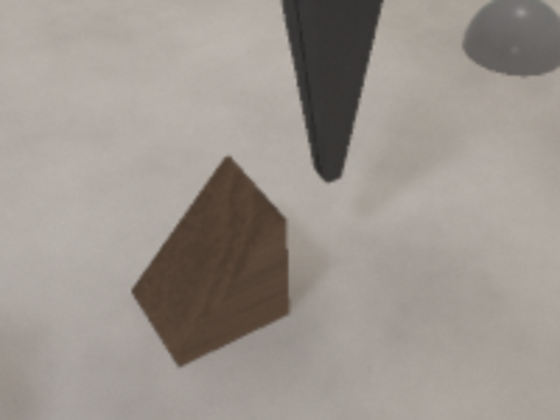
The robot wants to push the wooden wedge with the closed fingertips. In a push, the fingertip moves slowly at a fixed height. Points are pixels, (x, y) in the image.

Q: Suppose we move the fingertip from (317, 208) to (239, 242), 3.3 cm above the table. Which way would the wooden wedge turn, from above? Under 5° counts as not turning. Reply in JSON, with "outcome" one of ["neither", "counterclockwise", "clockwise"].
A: {"outcome": "clockwise"}
